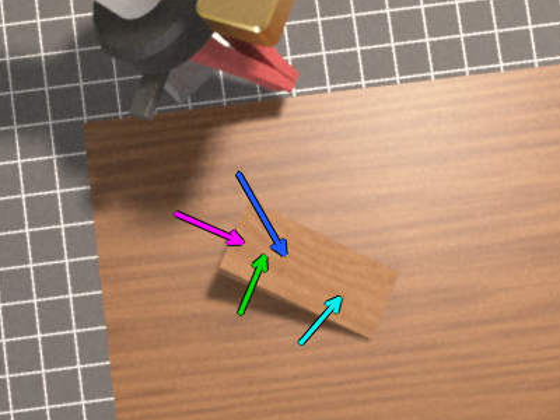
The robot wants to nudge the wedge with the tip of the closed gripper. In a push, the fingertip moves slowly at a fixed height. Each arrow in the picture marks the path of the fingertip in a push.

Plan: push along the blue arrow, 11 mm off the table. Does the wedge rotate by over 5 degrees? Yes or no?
Yes
